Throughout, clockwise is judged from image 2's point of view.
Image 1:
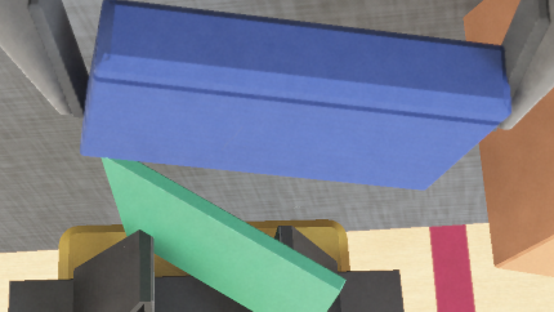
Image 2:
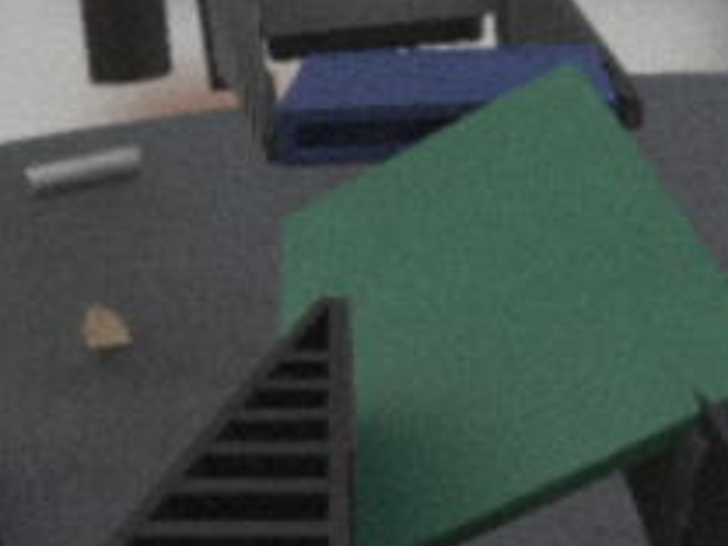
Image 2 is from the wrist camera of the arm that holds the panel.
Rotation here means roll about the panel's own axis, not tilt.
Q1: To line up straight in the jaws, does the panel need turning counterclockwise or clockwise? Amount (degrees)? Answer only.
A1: 31.7 deg clockwise
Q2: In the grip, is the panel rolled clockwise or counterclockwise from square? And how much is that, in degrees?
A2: 31.7 deg counterclockwise
